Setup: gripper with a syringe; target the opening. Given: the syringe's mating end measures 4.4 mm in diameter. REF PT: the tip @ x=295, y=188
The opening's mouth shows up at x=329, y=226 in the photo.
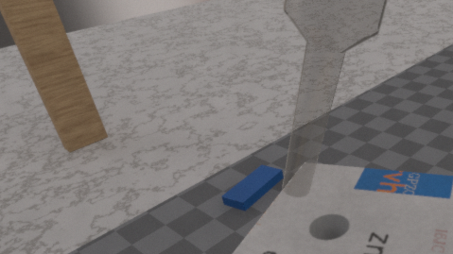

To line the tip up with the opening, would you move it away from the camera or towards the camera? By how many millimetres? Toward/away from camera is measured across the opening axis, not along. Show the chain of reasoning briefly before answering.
Tip at x=295, y=188, opening at x=329, y=226
Gap along the axis ≈ 5.6 mm
Pushed straight in, it lands at x=301, y=223
Its miss has a component of 8.1 px away from the camera
Scale that way ≈ 4.58 px/mm
Offset = 8.1 / 4.58 = 1.8 mm
Answer: towards, 1.8 mm

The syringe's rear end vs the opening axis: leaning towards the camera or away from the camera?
towards

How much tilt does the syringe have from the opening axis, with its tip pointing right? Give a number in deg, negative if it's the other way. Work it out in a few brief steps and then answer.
Tip at x=295, y=188
20 mm back along its center line: x=327, y=43
If it were straight, that would be at x=271, y=36
The difference has a component of 53.8 px right
At about 9.21 px/mm, that's 53.8 / 9.21 = 5.8 mm
Its rear end leans asin(5.8 / 20) = 17° that way, so its tip points left
Answer: -17
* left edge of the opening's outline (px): x=308, y=230
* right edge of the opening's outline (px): x=349, y=223
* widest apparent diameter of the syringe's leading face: 28 px
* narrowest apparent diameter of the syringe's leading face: 16 px
